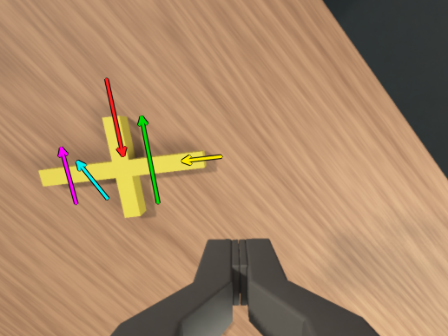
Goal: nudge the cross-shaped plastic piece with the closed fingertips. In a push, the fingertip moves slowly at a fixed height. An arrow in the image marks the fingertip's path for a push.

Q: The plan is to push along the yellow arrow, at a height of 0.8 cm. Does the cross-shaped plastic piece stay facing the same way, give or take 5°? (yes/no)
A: yes
